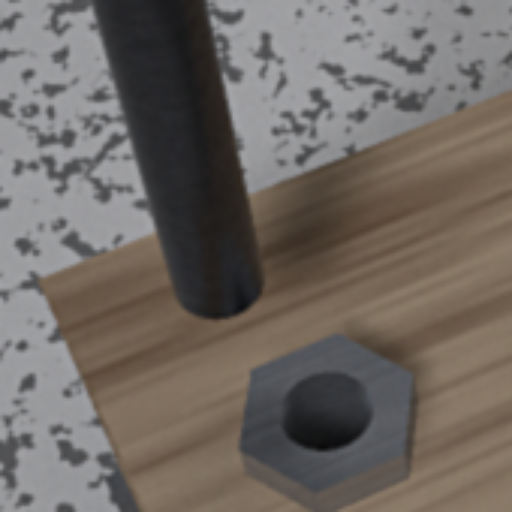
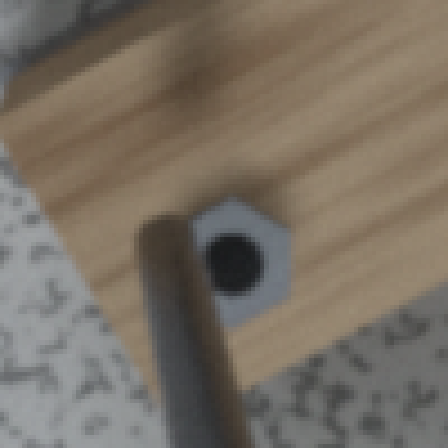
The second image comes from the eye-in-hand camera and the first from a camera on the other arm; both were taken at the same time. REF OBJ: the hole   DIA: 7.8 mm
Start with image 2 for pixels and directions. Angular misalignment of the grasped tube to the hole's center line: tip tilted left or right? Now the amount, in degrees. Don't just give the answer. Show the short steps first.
Tip at (167,245)
50 mm back along its center line: (200,396)
If it were straight, that would be at (167,363)
The difference has a component of 31.7 px right
At about 11.2 px/mm, that's 31.7 / 11.2 = 2.8 mm
Its rear end leans asin(2.8 / 50) = 3° that way, so its tip points left
=> left, 3°

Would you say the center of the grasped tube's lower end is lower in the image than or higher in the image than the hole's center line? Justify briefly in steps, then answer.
Tip at (167,245), hole at (232,264)
Gap along the axis ≈ 11.6 mm
Pushed straight in, it lands at (167,223)
Its miss has a component of 42.9 px toward the top of the picture
Scale that way ≈ 8.47 px/mm
Offset = 42.9 / 8.47 = 5.1 mm
=> higher

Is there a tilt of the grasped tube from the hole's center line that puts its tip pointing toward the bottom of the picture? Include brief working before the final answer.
Tip at (167,245)
50 mm back along its center line: (200,396)
If it were straight, that would be at (167,363)
The difference has a component of 34.2 px toward the bottom of the picture
At about 10.69 px/mm, that's 34.2 / 10.69 = 3.2 mm
Its rear end leans asin(3.2 / 50) = 4° that way, so its tip points toward the top of the picture
=> no

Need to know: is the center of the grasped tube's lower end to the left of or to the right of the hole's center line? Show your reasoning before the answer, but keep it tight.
Tip at (167,245), hole at (232,264)
Gap along the axis ≈ 11.6 mm
Pushed straight in, it lands at (167,223)
Its miss has a component of 63.3 px left
Scale that way ≈ 8.72 px/mm
Offset = 63.3 / 8.72 = 7.3 mm
=> left
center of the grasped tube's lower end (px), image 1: (218,280)
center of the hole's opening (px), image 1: (326,411)
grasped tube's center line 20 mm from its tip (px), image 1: (181,131)
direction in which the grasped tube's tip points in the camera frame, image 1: [-0.08, 0.46, 0.89]
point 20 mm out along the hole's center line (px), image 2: (237,305)
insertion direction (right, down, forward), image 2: [-0.14, -0.27, 0.95]
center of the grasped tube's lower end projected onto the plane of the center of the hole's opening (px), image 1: (243,360)
